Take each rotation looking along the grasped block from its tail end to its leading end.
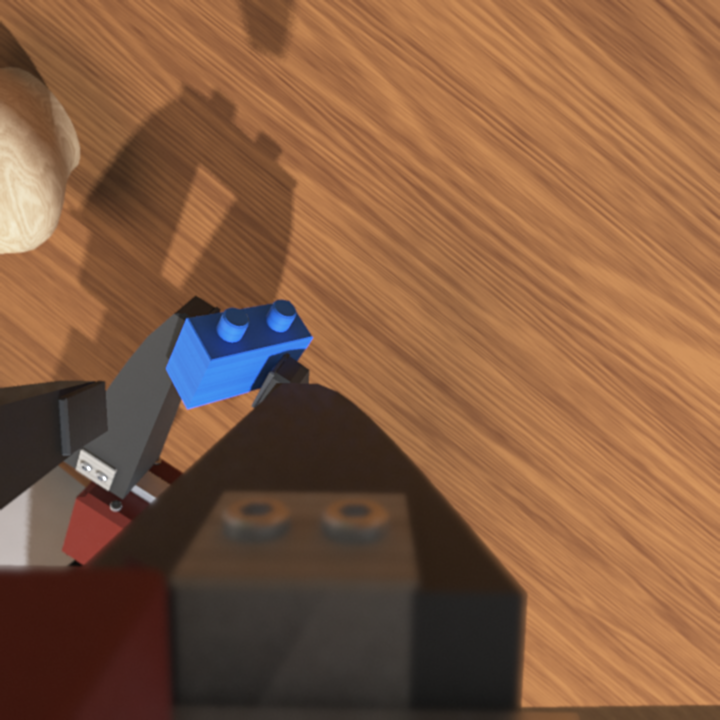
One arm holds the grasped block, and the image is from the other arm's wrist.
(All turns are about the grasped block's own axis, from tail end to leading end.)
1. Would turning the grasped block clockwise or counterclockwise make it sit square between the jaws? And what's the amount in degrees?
clockwise, 31°
